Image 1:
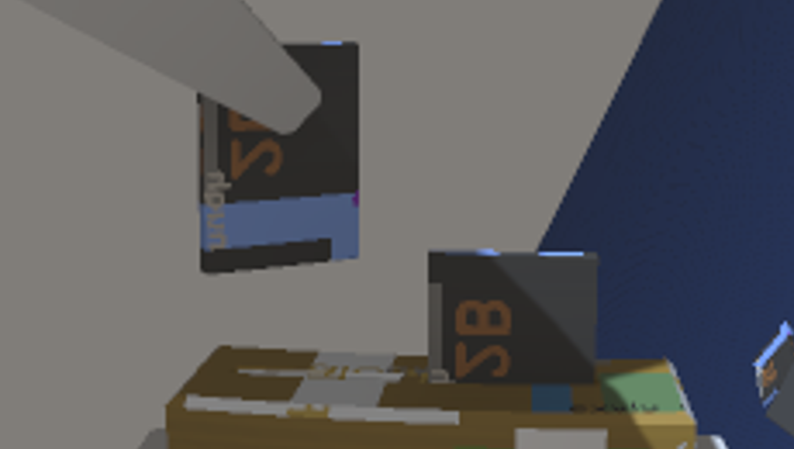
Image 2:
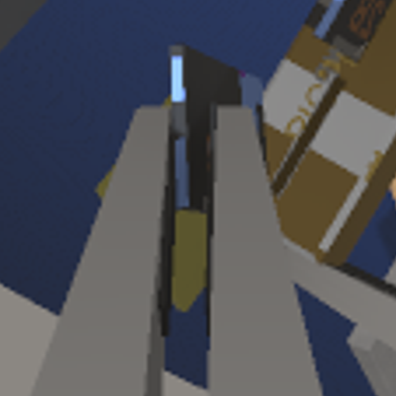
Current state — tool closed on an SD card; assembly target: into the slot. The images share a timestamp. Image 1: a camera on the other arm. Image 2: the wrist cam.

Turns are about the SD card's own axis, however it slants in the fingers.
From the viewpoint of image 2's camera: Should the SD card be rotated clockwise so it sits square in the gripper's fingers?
yes
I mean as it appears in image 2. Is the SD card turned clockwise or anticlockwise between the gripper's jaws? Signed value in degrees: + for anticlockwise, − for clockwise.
3
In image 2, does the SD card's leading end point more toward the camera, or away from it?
away
